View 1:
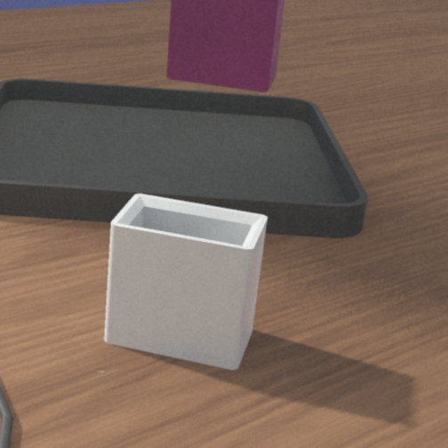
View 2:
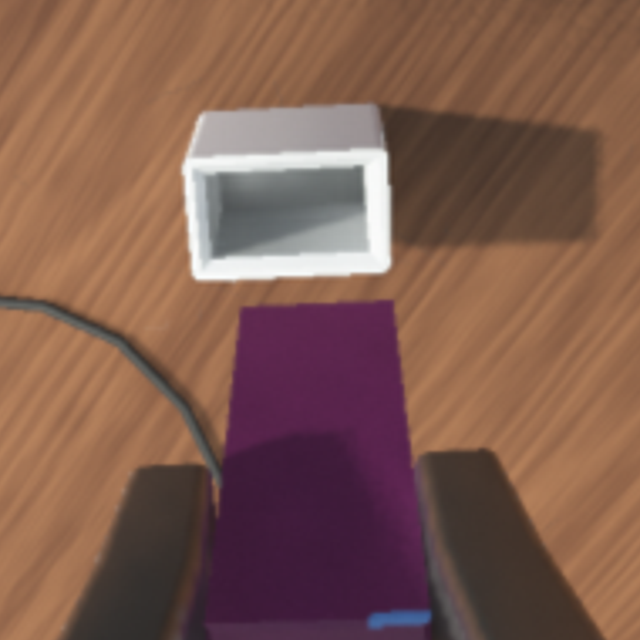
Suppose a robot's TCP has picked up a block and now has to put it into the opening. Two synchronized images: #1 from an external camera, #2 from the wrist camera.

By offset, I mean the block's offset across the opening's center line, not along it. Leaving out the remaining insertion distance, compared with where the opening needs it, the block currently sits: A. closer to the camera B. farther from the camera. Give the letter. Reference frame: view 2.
B
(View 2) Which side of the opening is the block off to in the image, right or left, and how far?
Right, 5.2 mm
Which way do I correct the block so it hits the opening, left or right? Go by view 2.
left
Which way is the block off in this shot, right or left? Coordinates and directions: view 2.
It's off to the right.
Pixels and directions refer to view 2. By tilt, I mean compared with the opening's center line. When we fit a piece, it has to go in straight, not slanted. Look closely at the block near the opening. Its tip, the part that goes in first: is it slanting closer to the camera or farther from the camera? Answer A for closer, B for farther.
A
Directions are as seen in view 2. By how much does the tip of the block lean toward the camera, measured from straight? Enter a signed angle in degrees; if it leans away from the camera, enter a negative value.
4°
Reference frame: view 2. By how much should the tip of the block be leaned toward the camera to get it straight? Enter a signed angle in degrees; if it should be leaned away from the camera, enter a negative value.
-4°
